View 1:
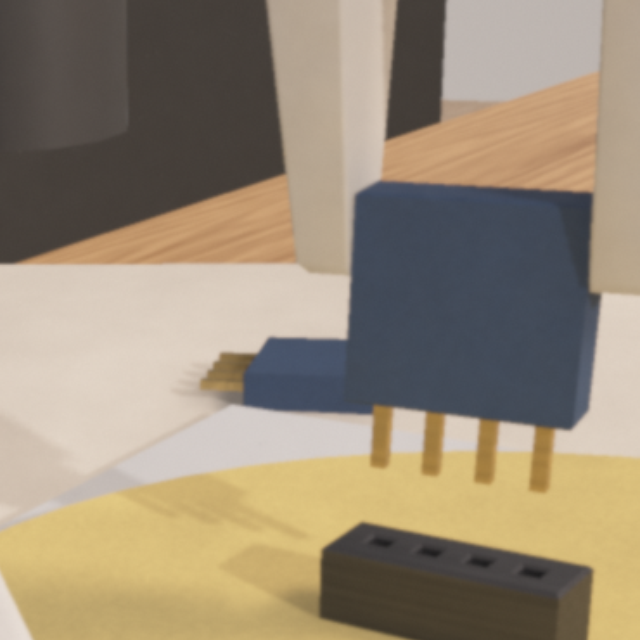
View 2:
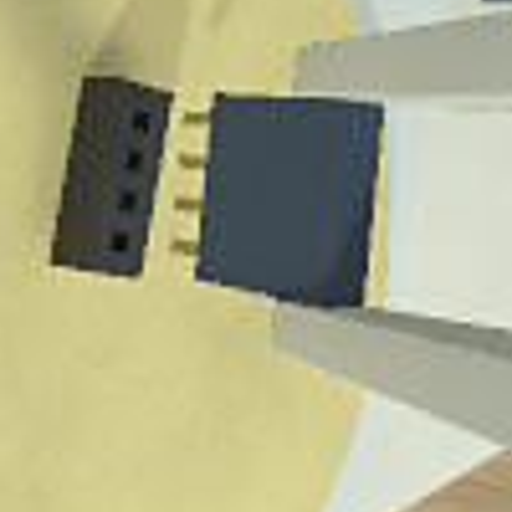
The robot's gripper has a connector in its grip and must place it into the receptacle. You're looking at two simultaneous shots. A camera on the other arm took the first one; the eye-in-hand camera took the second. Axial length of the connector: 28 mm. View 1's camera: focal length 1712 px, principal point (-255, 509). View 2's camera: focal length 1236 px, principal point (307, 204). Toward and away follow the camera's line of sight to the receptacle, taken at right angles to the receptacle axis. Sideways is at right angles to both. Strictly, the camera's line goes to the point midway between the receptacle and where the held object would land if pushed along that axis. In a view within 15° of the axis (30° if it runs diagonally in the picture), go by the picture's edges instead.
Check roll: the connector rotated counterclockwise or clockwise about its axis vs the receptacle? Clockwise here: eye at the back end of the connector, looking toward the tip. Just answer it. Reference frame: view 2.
counterclockwise
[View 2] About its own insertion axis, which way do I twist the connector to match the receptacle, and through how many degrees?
Clockwise, through 7 degrees.
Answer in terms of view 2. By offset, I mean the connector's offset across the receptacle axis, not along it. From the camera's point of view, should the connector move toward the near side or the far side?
Toward the near side.
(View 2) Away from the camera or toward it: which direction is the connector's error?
Away from the camera.
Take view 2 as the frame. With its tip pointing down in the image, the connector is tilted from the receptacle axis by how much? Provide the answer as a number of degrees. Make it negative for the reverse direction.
-2
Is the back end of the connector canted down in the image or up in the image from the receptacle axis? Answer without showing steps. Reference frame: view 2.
down
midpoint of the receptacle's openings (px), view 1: (453, 555)
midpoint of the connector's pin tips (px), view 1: (457, 477)
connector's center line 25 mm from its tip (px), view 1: (477, 228)
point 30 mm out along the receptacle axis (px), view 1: (468, 260)
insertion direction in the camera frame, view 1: [0.09, 0.93, 0.35]
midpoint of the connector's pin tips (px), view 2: (181, 182)
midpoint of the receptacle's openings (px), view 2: (132, 180)
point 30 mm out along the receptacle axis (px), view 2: (306, 197)
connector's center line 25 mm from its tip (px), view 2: (333, 203)
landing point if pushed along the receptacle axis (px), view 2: (141, 178)
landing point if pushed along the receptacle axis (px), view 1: (453, 550)
